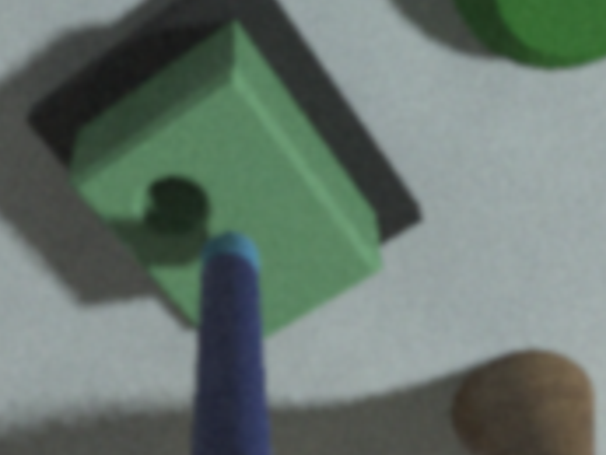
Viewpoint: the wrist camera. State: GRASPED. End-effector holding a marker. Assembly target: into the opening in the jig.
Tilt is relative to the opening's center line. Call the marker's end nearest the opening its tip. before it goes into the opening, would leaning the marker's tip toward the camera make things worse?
no

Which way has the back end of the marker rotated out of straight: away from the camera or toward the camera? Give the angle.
Toward the camera, 10°

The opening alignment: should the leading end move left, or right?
left

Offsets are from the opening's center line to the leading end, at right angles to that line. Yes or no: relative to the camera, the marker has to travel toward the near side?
Yes

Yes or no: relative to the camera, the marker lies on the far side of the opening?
Yes
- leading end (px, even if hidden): (229, 257)
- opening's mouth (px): (172, 208)
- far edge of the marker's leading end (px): (228, 279)
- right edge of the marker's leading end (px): (252, 258)
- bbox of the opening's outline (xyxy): [139, 178, 205, 238]
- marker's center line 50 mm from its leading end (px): (230, 350)
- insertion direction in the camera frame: [0.00, -0.62, 0.78]
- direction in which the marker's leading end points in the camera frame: [0.00, -0.47, 0.88]
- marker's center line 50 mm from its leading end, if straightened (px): (228, 394)
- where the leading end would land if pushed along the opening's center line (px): (229, 237)
